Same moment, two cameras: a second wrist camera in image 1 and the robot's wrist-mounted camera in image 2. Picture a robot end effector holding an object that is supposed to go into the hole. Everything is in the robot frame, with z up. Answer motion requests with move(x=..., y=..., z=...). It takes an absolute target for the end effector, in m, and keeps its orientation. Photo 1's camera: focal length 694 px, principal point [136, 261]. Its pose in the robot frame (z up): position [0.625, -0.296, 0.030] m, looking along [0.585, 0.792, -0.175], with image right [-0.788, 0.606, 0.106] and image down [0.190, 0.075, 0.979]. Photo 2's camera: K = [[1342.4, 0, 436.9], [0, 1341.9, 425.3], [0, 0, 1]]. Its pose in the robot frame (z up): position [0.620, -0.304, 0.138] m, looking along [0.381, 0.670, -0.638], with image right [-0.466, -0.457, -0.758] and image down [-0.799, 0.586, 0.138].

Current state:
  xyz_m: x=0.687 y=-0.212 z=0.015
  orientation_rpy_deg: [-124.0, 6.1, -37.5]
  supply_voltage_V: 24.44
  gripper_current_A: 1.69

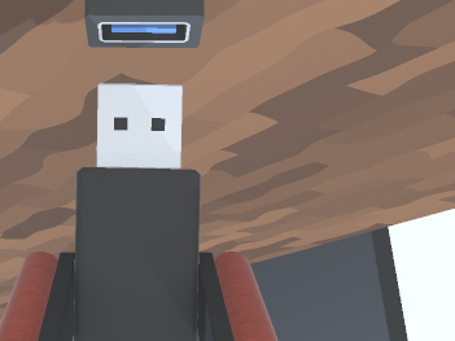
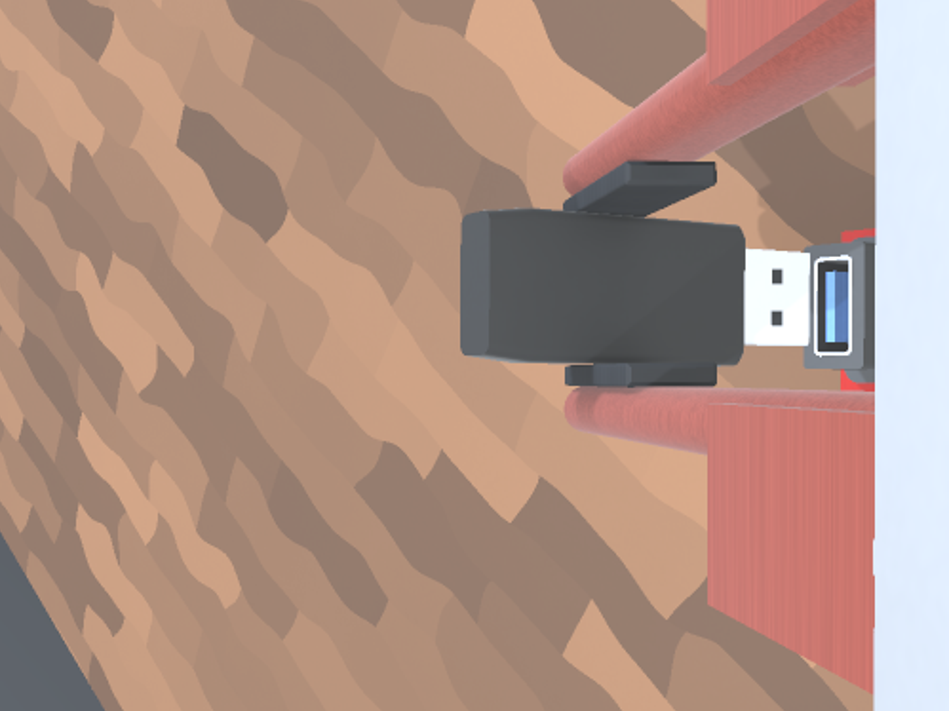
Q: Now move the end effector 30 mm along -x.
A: move(x=0.657, y=-0.212, z=0.015)
